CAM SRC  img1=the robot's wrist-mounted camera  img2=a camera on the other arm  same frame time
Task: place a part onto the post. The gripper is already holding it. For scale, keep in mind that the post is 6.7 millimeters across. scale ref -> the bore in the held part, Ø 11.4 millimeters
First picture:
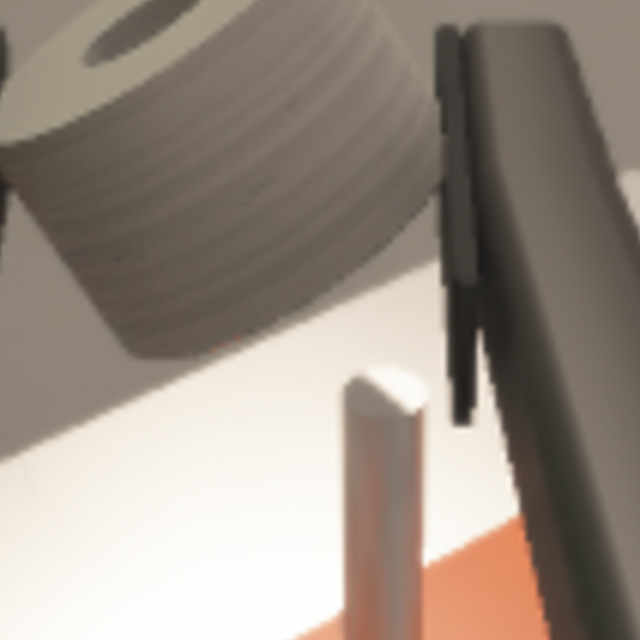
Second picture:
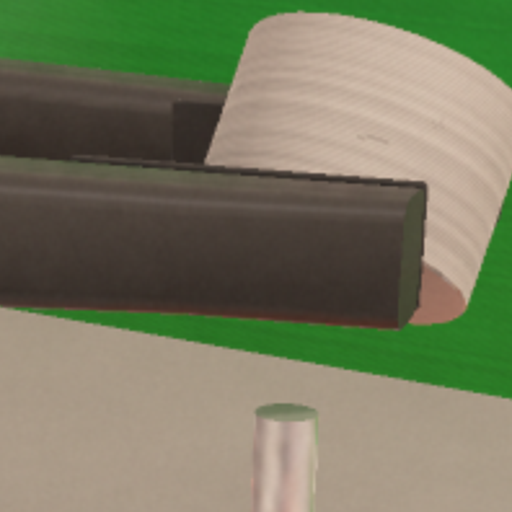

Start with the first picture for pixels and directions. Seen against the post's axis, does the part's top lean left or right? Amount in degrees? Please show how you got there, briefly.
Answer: Lower end at [288, 237]
20 mm back along its center line: [146, 22]
If it were straight, that would be at [285, 3]
The difference has a component of 141.0 px left
At about 13.64 px/mm, that's 141.0 / 13.64 = 10.3 mm
Its top leans asin(10.3 / 20) = 31° that way, so its lower end points right
=> left, 31°
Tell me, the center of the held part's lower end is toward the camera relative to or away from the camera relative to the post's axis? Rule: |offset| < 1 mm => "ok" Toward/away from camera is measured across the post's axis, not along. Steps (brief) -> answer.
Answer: The first picture: lower end at [288, 237], post at [384, 393]
The second picture: lower end at [324, 266], post at [286, 412]
Let g be the gap along the axis, d the offset away from the first picture's camera, and s the offset to the right in the first picture
s ≈ -7.3 mm
In the first picture it looks 11.7 mm out along the axis: 0.81 g + 0.59 d + 0.01 s = 11.7
In the second picture it looks 3.2 mm across the axis (right is positive): 0.97 d - 0.24 s = 3.2
Solving: g = 13.4 mm, d = 1.5 mm
=> away
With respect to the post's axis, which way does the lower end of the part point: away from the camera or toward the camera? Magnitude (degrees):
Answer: toward, 11°
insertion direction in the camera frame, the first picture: [0.00, 0.85, 0.53]
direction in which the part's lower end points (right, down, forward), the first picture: [0.52, 0.80, 0.31]
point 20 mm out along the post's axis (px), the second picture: [296, 216]
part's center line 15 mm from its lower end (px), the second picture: [371, 129]
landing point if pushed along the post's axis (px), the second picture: [317, 395]
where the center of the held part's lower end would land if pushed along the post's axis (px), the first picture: [291, 383]
